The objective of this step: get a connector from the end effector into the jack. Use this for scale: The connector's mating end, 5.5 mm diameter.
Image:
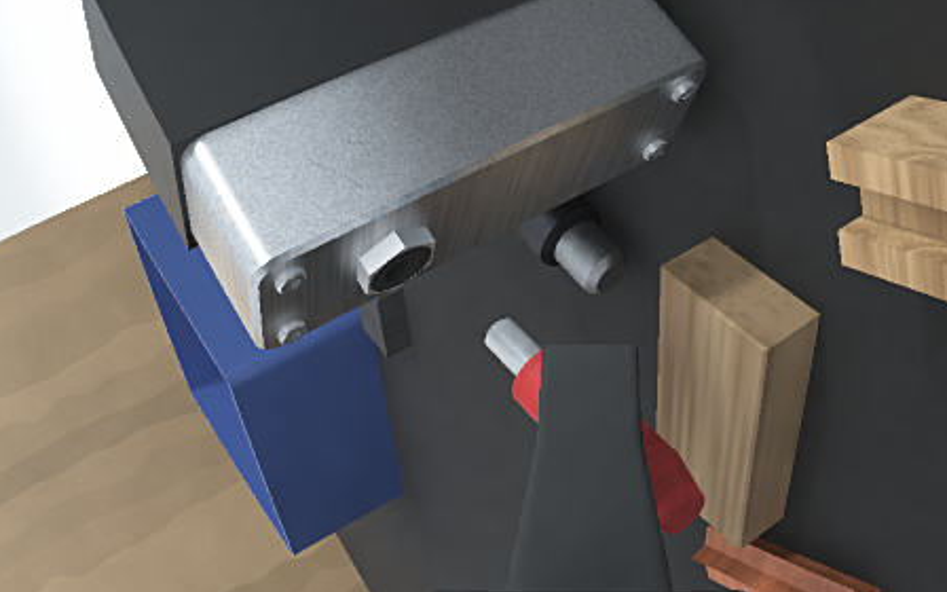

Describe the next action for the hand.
Tilt the connector's rear end 8.0° left and 20.2° away from the camera, pivoting on its leading end. Shift the connector 6.6 mm left and 9.2 mm toward the camera. Then guide it straight in.
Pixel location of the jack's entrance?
(401, 268)
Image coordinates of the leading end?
(497, 330)
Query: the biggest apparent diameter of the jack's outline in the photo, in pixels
41
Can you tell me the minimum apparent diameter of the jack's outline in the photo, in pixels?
15
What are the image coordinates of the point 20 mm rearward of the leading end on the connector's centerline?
(580, 413)
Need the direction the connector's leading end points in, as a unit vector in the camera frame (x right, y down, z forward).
[-0.63, -0.53, 0.57]
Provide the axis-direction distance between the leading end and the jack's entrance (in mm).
13.2
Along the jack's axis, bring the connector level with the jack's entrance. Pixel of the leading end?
(450, 262)
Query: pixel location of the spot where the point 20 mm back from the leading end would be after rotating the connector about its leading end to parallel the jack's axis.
(573, 439)
